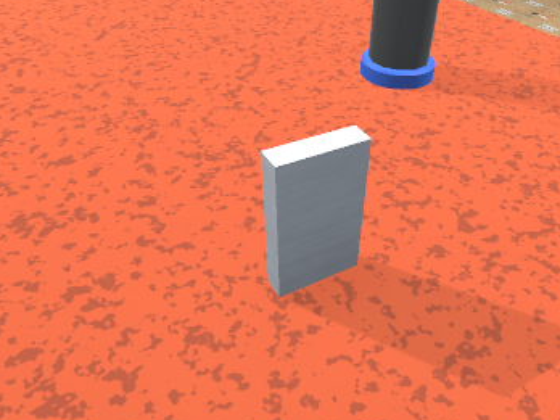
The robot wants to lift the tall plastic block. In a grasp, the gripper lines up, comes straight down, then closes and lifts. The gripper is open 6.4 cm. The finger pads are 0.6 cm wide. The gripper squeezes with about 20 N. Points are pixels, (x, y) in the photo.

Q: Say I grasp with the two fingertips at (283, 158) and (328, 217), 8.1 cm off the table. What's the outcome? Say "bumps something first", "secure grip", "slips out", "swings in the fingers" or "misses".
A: secure grip
